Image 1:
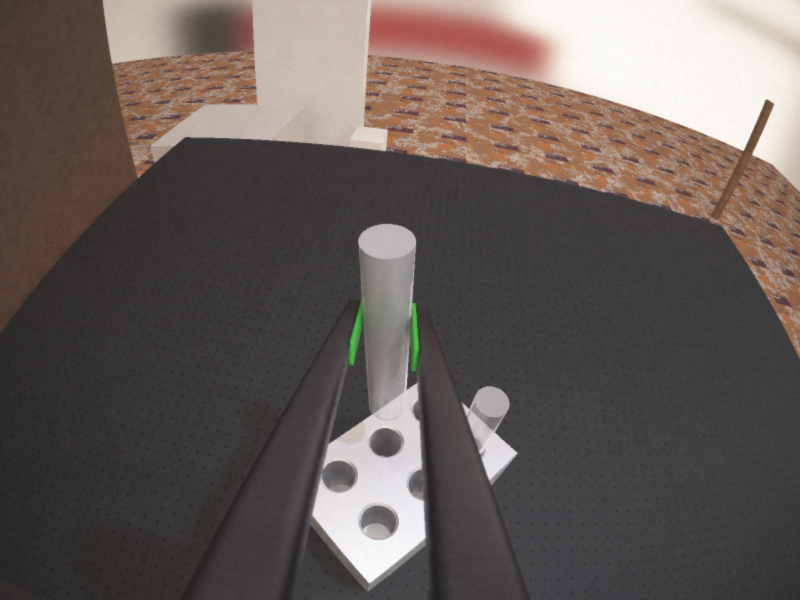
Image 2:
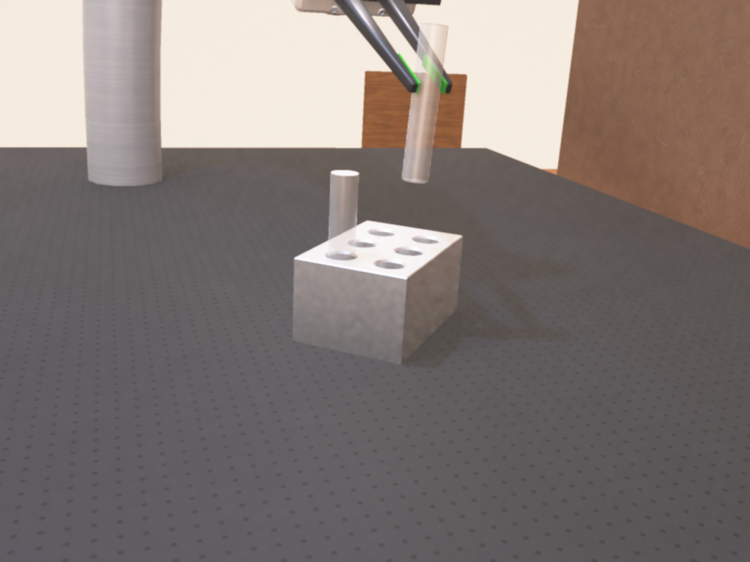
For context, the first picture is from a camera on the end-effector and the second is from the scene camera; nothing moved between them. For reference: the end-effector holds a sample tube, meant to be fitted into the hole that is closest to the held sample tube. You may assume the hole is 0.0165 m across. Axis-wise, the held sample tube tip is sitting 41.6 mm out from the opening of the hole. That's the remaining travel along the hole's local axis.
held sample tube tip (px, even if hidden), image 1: (387, 405)
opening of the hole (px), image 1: (385, 441)
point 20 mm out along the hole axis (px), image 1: (388, 423)
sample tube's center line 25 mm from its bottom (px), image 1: (387, 372)
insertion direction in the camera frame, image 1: [-0.09, 0.70, 0.71]
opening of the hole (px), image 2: (409, 251)
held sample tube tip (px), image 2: (414, 180)
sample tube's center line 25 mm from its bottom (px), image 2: (420, 137)
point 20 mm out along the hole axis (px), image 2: (411, 218)
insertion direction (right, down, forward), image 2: [-0.05, 0.95, 0.32]
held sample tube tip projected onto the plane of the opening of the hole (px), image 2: (410, 249)
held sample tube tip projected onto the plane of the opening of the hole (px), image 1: (382, 445)
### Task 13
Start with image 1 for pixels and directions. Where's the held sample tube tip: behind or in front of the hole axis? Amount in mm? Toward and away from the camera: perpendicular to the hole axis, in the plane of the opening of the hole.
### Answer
2.7 mm in front
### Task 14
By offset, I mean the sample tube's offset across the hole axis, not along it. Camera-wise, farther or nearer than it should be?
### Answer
Nearer
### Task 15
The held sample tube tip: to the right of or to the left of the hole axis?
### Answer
left
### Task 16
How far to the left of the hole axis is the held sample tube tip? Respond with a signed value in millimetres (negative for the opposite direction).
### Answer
1.5
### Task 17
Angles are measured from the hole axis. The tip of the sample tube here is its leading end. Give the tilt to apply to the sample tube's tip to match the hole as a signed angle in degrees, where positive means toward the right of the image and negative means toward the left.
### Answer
-4°
